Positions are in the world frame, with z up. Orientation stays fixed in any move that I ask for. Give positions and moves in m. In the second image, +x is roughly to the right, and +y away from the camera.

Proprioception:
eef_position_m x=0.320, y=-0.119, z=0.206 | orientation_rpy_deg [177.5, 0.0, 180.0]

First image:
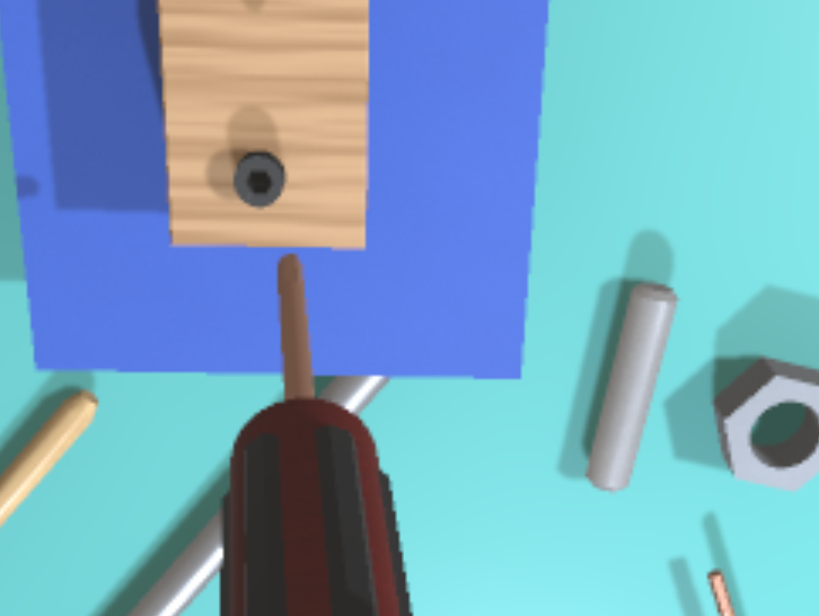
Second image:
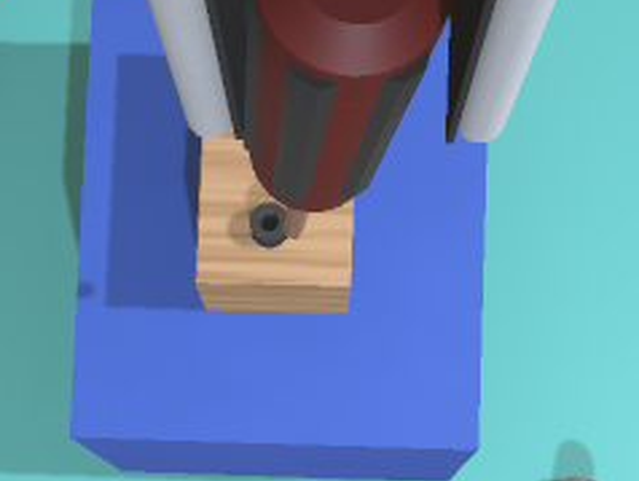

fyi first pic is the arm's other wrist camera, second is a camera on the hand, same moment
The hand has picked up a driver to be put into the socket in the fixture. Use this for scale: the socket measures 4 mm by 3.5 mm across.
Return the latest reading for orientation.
[177.5, 0.0, 180.0]
